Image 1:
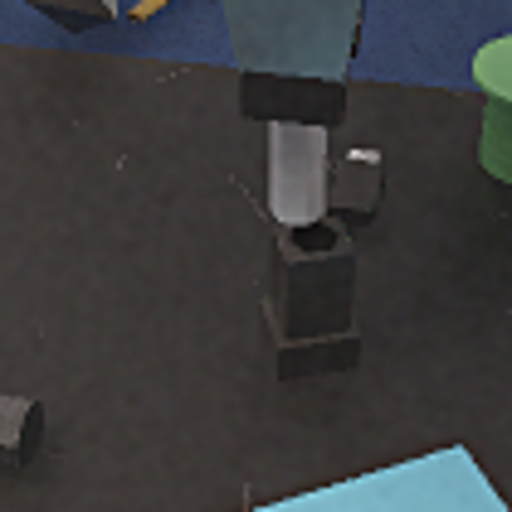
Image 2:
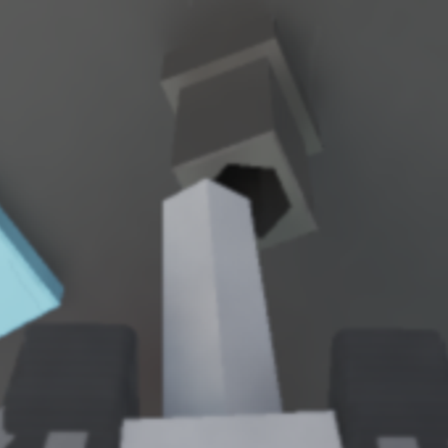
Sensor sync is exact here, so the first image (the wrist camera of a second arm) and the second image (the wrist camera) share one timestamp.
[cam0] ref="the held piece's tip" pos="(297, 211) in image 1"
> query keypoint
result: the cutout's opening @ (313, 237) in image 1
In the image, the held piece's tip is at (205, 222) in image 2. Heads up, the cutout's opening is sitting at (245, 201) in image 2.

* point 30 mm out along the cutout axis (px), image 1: (319, 116)
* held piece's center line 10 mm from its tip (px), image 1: (297, 169)
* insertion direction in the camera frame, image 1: [-0.01, 0.75, 0.66]
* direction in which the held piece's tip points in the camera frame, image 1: [0.01, 0.79, 0.61]
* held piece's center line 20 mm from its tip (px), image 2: (214, 336)
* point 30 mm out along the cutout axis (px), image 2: (250, 371)
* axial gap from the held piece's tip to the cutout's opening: 9.7 mm
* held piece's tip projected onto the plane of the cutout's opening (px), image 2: (207, 177)
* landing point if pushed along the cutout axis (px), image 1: (295, 248)
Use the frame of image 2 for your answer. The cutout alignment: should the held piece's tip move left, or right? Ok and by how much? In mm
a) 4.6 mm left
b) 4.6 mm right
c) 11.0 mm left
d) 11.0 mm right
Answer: b
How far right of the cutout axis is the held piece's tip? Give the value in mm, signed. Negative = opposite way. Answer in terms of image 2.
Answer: -4.6
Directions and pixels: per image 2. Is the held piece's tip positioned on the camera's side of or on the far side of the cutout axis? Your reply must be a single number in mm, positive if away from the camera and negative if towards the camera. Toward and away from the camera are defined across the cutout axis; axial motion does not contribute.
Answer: -3.2
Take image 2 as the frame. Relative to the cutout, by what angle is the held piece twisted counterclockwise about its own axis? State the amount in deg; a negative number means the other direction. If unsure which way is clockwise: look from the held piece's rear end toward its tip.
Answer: -23
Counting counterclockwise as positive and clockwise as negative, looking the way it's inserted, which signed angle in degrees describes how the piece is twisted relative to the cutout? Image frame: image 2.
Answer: -23°
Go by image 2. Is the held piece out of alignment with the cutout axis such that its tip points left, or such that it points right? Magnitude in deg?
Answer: 3° left
